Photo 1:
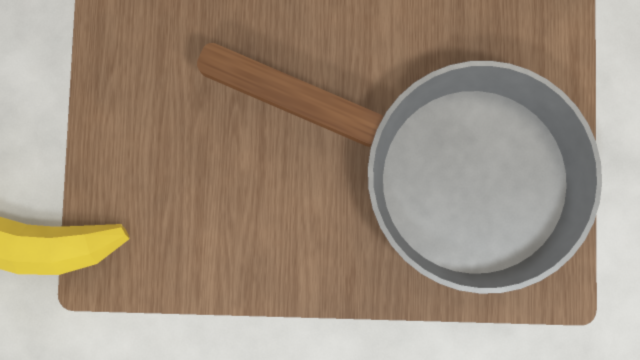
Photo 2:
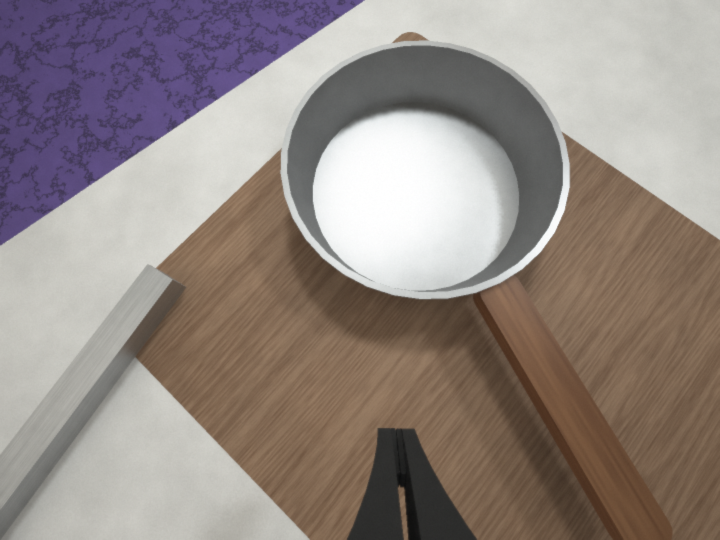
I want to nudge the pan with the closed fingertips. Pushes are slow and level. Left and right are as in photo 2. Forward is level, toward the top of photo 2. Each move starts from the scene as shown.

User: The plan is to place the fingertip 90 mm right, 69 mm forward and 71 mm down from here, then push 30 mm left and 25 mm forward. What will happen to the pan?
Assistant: It slides along with almost no turn.

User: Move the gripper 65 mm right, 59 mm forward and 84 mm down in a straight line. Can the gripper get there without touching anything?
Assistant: No

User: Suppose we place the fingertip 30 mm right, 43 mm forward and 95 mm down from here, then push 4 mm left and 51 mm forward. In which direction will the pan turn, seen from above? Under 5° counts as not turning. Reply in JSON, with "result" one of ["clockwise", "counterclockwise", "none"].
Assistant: {"result": "none"}
